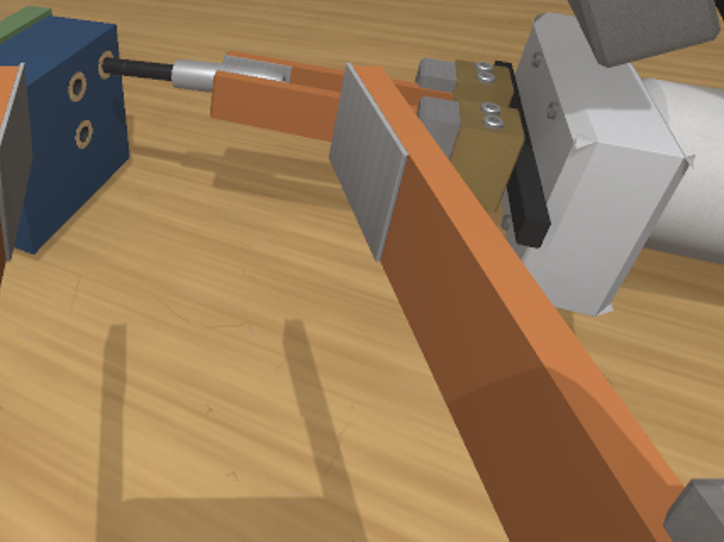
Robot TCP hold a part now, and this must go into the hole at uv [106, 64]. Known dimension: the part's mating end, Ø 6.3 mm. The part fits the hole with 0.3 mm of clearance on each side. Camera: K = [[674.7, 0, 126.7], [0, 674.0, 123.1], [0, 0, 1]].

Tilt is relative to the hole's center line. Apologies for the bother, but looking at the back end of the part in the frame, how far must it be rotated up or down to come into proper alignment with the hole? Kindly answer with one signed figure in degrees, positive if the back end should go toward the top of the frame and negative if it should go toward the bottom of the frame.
-2.5°

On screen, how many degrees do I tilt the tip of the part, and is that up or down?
2.5°, up

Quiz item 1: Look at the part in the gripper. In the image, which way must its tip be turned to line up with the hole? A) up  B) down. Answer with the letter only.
A

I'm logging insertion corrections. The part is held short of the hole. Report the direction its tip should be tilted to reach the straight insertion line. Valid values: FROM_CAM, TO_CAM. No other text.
FROM_CAM

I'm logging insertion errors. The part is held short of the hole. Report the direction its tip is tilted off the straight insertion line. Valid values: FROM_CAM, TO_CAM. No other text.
TO_CAM

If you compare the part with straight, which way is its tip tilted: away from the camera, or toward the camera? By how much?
Toward the camera, 4.2 degrees

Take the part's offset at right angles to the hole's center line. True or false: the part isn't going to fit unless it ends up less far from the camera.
False
